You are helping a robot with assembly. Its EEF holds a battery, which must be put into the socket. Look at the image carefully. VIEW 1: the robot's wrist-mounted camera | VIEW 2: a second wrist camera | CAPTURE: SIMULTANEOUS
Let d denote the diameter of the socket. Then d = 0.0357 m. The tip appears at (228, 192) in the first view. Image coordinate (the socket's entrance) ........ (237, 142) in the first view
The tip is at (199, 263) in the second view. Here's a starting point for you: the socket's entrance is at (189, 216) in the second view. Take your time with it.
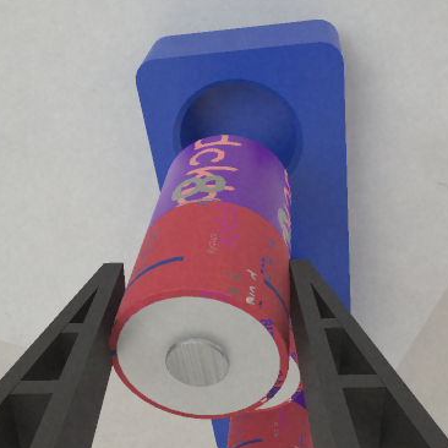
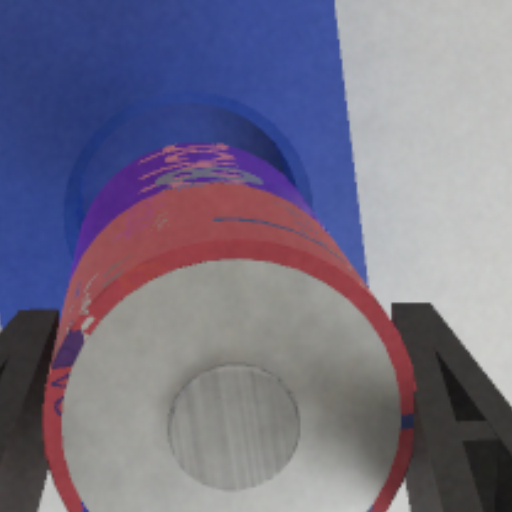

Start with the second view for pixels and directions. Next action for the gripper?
It's lined up and straight, so slide it straight in.
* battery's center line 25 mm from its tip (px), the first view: (218, 246)
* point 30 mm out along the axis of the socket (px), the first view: (228, 191)
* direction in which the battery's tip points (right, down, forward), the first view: [0.09, -0.57, 0.82]
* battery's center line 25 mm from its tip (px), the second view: (210, 313)
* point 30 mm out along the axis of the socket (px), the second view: (199, 259)
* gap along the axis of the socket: 3.1 cm
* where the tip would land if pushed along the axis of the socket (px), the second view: (189, 218)
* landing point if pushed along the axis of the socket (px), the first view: (237, 141)
